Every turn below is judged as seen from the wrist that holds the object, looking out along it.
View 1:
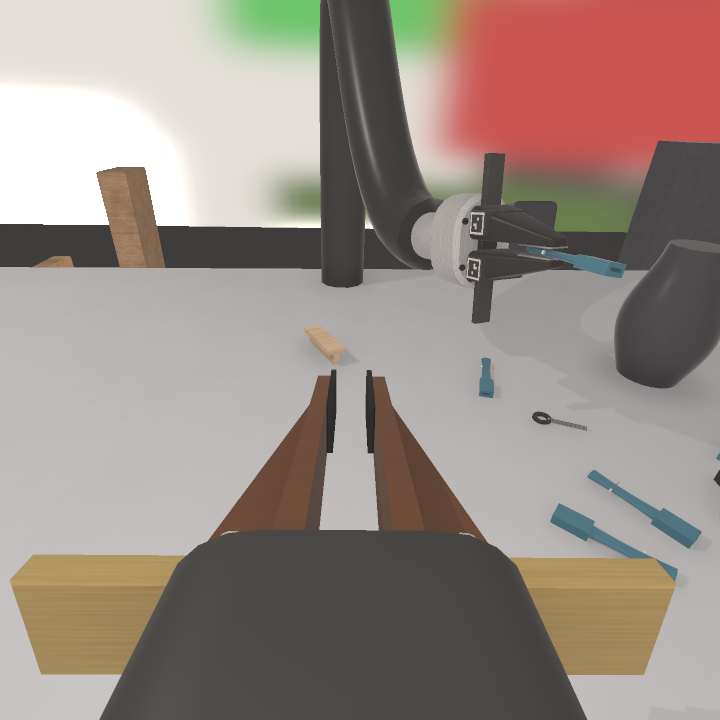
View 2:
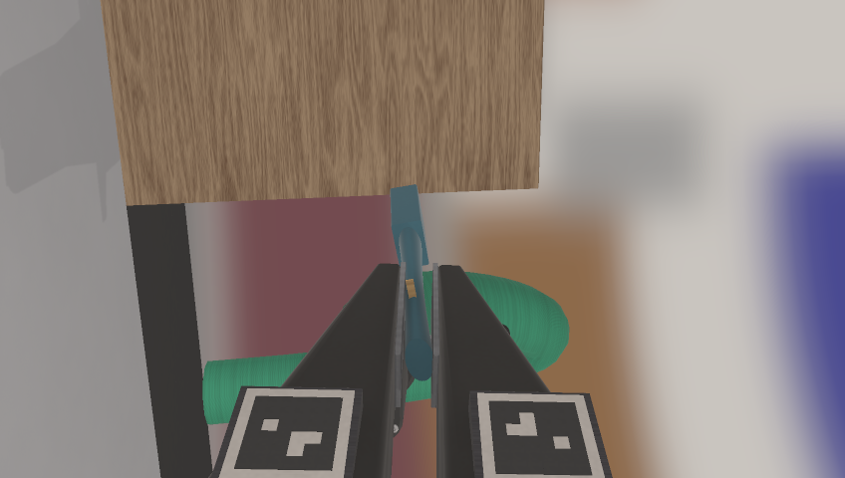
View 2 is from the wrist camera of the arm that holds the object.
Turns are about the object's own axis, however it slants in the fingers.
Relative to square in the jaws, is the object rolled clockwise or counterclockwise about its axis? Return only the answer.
Counterclockwise
